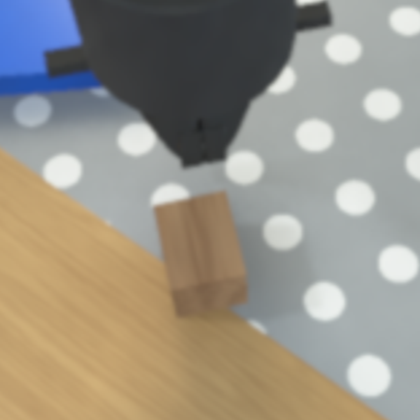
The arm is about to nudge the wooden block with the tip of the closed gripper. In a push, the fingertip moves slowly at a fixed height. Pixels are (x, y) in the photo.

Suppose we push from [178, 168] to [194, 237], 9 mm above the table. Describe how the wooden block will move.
It slides along with almost no turn.
